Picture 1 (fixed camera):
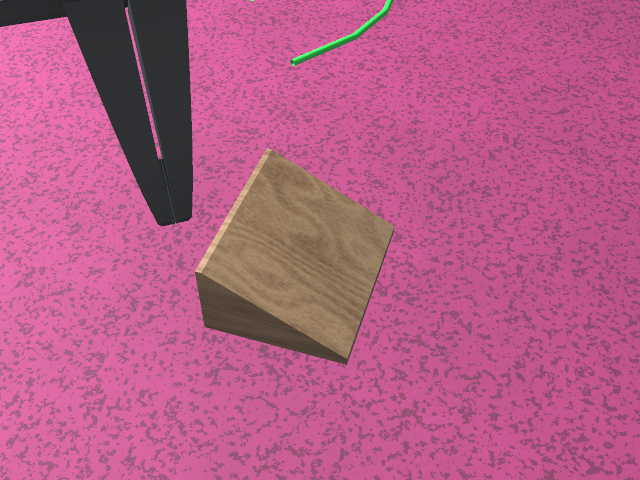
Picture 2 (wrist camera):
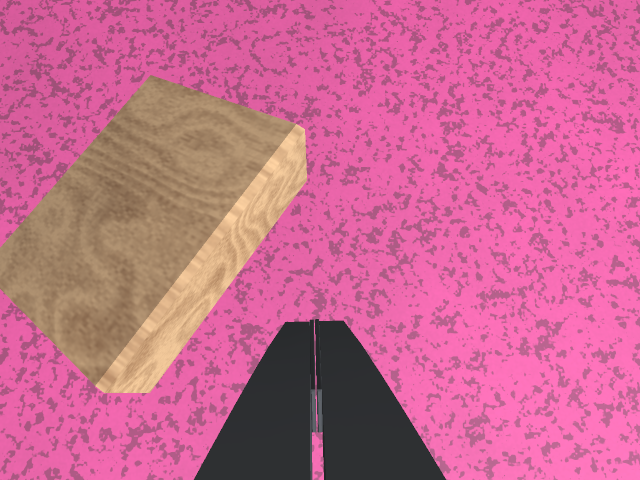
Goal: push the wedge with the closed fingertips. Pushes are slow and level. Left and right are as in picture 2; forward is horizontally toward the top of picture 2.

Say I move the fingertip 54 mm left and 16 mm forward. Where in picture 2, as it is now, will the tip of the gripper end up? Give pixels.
[58, 260]

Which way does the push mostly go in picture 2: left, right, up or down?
left

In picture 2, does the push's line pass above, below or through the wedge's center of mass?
Below it

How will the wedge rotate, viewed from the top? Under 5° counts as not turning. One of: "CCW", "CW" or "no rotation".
CW
